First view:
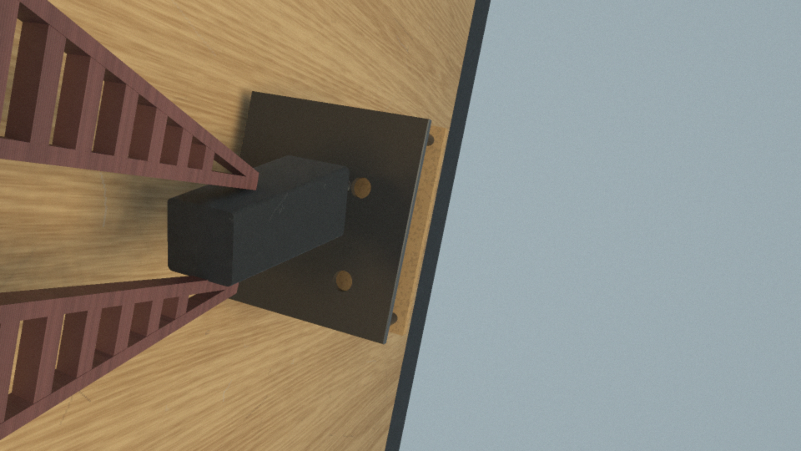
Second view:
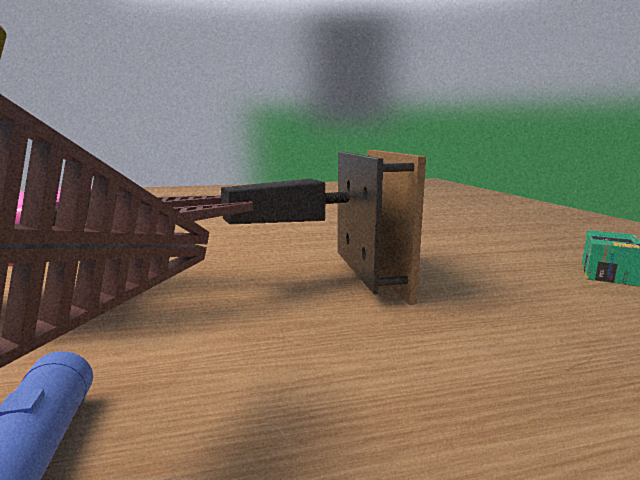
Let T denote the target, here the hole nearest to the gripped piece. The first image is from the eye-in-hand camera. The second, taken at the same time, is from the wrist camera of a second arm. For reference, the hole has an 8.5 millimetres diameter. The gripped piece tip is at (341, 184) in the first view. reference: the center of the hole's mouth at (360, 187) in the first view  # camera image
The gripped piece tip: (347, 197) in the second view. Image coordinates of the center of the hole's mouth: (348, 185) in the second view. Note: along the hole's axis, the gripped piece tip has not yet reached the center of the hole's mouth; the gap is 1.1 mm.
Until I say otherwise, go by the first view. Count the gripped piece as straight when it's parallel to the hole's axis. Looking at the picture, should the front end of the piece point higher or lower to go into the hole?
lower

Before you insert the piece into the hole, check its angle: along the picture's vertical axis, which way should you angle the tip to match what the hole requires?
Down

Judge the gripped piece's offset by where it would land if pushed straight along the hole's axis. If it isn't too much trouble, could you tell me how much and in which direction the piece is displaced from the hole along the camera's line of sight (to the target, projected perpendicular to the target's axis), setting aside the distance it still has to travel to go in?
7.8 mm away from the camera

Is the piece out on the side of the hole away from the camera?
Yes

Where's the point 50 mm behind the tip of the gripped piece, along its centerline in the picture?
(274, 212)

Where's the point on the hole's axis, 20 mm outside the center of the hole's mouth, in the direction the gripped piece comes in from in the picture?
(340, 183)

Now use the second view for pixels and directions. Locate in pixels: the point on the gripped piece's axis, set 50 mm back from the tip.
(279, 201)

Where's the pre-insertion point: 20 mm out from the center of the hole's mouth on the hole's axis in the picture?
(320, 186)

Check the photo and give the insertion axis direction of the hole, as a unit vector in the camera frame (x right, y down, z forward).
[0.98, -0.05, 0.19]

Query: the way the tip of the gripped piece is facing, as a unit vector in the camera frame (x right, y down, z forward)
[0.90, -0.11, 0.43]

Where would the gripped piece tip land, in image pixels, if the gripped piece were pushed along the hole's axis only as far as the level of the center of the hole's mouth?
(348, 197)

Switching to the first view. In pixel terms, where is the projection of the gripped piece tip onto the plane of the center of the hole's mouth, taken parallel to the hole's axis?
(343, 184)

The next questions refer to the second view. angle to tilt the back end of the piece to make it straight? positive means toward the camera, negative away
-14°

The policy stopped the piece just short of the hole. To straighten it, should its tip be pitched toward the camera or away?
Its tip should be pitched toward the camera.
